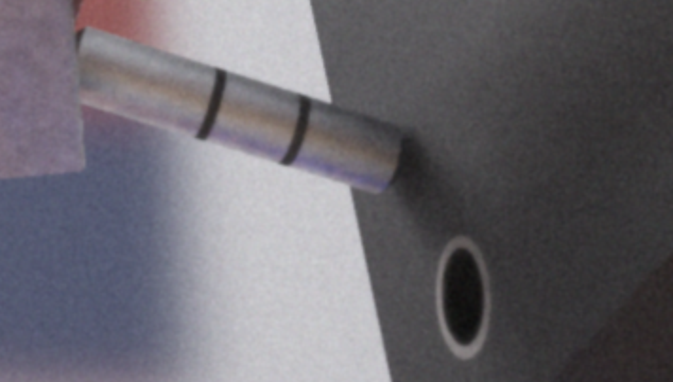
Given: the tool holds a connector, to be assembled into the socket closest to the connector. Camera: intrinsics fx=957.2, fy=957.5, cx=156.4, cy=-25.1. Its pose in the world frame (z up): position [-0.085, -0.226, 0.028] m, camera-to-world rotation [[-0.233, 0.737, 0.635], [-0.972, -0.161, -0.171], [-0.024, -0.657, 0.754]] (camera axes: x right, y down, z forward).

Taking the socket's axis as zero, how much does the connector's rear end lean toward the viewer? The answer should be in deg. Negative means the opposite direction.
-2

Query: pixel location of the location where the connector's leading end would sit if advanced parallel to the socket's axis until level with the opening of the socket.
[401, 161]

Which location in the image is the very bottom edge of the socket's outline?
[461, 346]

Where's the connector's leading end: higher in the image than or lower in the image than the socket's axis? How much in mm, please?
higher, 9.9 mm

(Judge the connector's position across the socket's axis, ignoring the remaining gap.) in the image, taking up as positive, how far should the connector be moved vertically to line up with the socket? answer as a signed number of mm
-9.9 mm

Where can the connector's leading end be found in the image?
[395, 161]

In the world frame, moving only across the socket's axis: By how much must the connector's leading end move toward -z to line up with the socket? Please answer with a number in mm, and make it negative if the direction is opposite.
14.8

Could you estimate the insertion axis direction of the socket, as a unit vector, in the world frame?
[-0.06, -1.00, 0.00]

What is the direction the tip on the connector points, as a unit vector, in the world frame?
[0.03, -0.98, -0.18]

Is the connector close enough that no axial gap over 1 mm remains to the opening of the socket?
yes

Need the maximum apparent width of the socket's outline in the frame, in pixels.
99 px

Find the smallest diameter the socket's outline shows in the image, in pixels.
43 px

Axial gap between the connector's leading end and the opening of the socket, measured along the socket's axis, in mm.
0.6 mm

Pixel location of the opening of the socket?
[462, 296]

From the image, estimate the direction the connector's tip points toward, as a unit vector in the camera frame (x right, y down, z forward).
[0.95, 0.30, 0.05]

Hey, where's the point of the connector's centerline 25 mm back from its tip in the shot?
[120, 75]

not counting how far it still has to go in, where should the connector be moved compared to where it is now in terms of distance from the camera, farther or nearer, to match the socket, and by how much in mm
nearer, 11.6 mm
